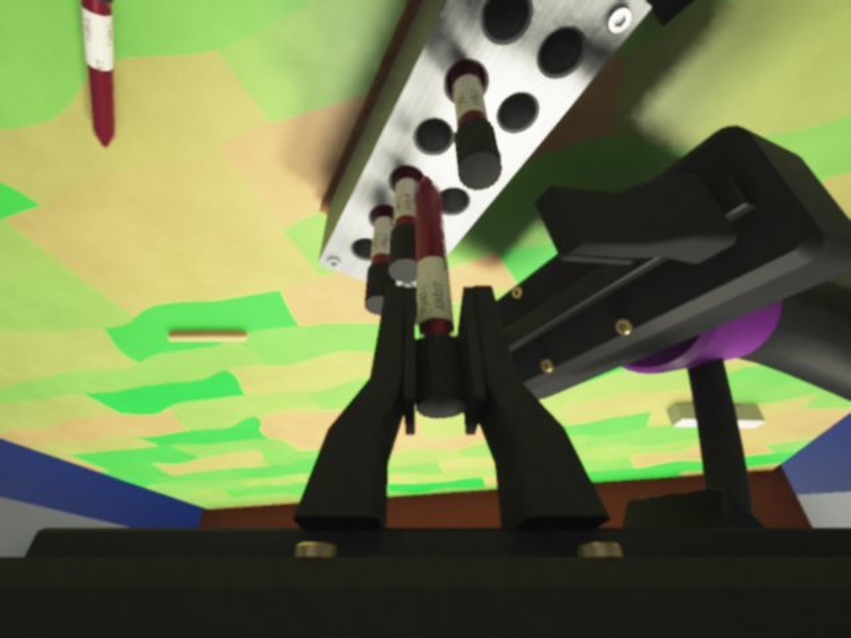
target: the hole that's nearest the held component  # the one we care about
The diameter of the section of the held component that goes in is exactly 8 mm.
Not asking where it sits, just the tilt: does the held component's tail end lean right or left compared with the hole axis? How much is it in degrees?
right, 1°
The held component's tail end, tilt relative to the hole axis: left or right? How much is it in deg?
right, 1°
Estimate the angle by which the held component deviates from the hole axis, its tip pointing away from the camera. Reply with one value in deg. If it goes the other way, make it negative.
0
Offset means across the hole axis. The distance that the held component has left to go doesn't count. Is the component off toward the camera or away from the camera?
away from the camera
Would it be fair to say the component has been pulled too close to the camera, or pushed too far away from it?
pushed
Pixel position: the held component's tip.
(426, 178)
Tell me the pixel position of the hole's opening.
(433, 137)
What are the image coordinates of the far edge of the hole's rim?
(434, 153)
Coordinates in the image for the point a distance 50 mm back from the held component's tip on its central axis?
(435, 310)
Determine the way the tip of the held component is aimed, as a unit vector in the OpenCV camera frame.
[-0.02, -0.81, 0.59]
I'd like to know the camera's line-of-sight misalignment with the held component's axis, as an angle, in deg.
35°
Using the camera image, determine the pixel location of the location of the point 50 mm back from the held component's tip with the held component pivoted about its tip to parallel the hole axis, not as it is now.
(430, 310)
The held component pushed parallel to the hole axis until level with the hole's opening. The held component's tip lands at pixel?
(425, 151)
